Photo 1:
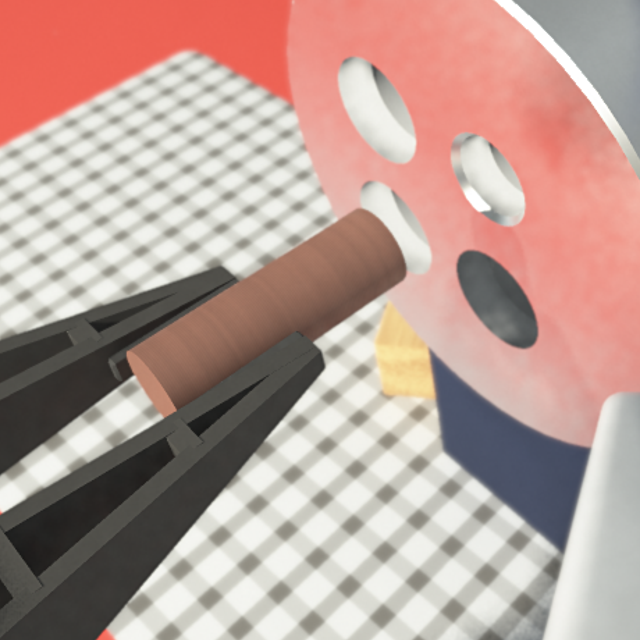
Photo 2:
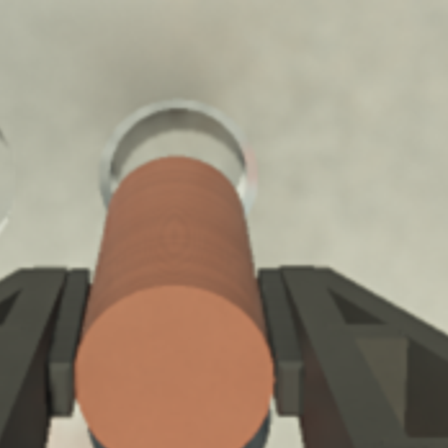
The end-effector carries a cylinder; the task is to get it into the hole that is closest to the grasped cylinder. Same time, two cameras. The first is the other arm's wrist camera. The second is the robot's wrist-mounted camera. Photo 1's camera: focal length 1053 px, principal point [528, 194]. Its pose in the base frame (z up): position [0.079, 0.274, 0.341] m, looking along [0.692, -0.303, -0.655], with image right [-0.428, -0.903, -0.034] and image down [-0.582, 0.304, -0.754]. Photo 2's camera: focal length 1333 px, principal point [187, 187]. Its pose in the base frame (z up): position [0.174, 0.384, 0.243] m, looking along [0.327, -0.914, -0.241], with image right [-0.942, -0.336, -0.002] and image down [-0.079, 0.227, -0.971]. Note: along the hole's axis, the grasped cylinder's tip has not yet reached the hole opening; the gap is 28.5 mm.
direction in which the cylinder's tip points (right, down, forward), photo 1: [0.70, -0.48, 0.52]
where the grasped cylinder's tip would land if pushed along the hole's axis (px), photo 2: [175, 169]
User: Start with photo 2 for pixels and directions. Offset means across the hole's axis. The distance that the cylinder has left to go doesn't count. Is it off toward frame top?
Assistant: Yes
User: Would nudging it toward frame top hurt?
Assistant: Yes
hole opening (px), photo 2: [178, 178]
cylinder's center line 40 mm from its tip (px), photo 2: [174, 344]
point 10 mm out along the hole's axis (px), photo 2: [178, 195]
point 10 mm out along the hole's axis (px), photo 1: [451, 203]
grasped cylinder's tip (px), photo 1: [378, 245]
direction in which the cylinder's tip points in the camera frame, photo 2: [0.00, -0.24, 0.97]
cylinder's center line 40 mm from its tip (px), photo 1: [198, 363]
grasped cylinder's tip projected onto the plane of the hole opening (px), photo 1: [485, 174]
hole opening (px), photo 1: [486, 180]
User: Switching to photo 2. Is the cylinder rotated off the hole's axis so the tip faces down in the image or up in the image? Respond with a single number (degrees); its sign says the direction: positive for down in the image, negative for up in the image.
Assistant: 0
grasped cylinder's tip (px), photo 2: [176, 224]
